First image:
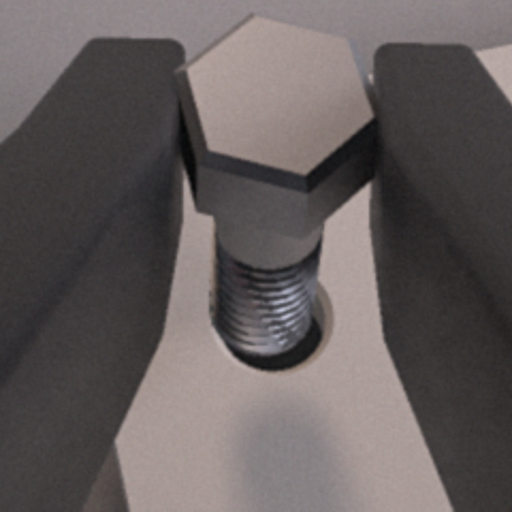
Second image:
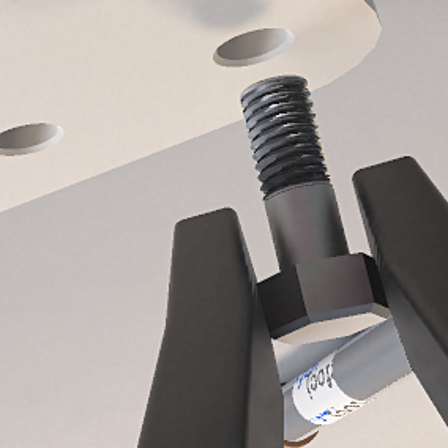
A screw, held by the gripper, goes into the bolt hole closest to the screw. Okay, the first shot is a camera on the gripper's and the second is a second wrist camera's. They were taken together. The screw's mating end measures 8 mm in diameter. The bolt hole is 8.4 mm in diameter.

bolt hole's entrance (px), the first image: (272, 317)
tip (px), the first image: (260, 309)
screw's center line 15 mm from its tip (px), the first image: (270, 201)
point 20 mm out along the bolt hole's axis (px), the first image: (279, 185)
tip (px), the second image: (272, 88)
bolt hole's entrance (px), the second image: (253, 48)
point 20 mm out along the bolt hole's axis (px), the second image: (295, 209)
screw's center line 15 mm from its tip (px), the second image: (303, 214)
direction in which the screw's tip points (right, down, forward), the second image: [-0.19, -0.95, 0.24]
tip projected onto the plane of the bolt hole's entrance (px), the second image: (259, 37)
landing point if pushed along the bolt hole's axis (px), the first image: (259, 348)
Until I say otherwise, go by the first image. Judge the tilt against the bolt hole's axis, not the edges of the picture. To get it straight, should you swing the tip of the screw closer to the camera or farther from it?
farther
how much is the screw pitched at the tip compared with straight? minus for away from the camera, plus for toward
+2°
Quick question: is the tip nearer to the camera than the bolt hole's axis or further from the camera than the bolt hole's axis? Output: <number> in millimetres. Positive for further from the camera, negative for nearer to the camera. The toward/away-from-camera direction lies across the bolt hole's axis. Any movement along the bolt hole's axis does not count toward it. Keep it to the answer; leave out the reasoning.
-2.6
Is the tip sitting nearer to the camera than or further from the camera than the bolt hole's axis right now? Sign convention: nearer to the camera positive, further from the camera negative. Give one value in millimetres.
2.6
